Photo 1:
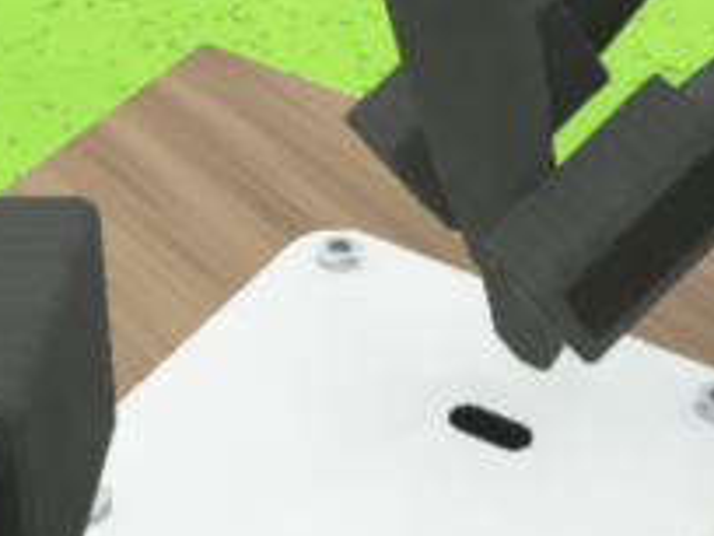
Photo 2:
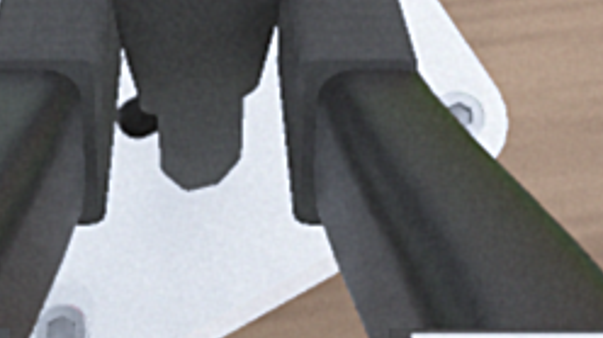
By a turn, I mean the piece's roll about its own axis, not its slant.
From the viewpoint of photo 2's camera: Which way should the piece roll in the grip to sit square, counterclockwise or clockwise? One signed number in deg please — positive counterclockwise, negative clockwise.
-16
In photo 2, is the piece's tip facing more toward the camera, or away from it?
away
